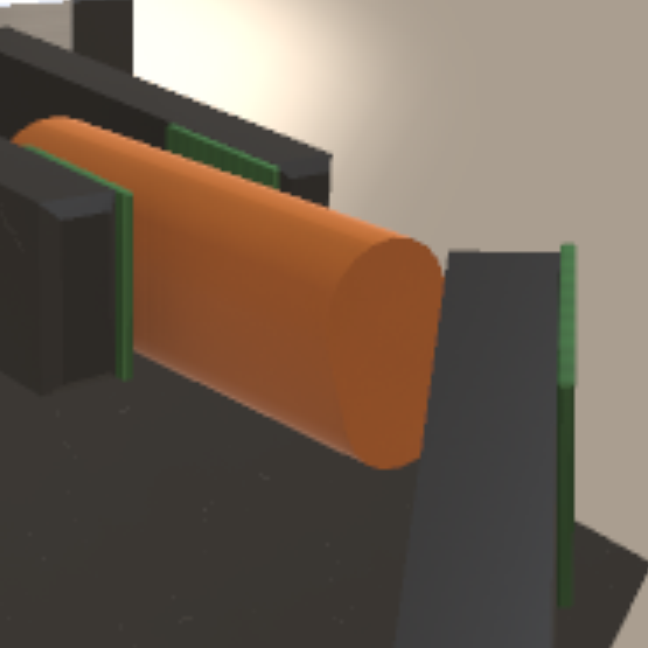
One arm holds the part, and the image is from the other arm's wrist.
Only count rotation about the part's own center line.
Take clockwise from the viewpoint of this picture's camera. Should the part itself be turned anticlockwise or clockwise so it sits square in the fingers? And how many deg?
Clockwise, 15°
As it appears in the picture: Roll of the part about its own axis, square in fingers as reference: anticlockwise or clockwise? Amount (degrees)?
Anticlockwise, 15°
